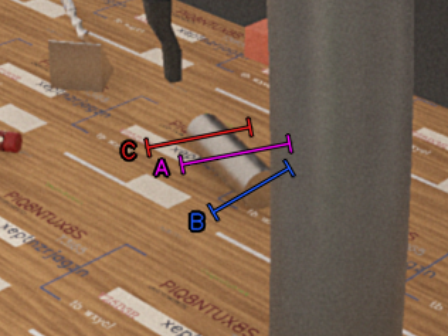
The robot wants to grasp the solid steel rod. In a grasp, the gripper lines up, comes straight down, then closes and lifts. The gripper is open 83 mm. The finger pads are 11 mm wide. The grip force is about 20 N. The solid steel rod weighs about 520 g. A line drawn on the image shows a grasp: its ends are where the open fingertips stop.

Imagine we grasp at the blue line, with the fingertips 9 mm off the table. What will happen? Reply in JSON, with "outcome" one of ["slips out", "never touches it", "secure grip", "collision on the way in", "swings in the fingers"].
{"outcome": "swings in the fingers"}
